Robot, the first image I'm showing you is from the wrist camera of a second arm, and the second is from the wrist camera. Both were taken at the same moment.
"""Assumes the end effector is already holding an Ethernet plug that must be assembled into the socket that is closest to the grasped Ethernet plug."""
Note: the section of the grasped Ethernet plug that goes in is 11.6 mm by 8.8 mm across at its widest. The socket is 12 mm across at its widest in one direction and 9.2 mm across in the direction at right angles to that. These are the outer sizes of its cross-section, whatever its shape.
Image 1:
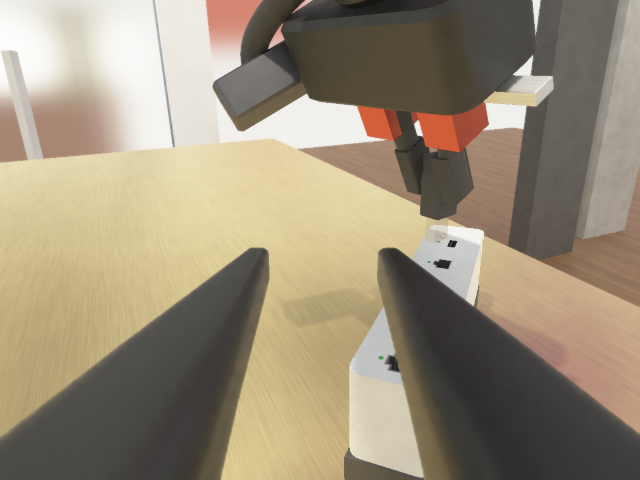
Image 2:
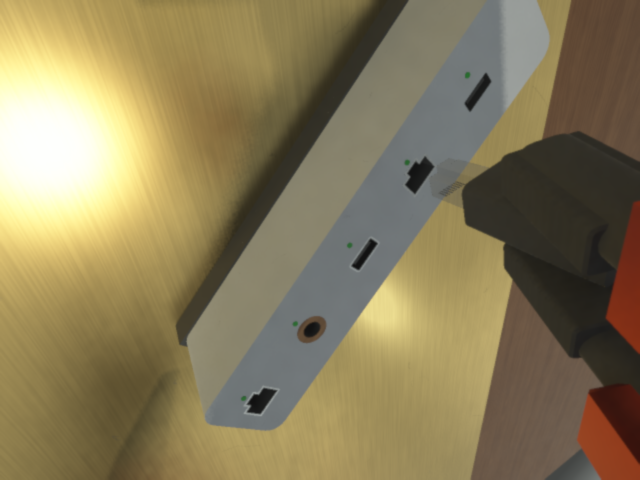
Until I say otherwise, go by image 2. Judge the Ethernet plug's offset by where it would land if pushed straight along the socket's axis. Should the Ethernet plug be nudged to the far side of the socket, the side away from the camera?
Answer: Yes

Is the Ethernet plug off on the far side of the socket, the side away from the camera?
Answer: No

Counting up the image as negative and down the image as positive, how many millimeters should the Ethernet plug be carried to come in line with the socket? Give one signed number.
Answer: +1.9 mm

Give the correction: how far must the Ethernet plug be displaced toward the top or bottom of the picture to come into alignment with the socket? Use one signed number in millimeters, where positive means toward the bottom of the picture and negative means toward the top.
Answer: +1.9 mm

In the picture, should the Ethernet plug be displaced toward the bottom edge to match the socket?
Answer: Yes

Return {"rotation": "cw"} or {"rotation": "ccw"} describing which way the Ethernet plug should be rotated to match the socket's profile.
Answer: {"rotation": "ccw"}

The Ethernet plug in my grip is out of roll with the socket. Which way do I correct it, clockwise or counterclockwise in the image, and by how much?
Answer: Counterclockwise, by 29°.
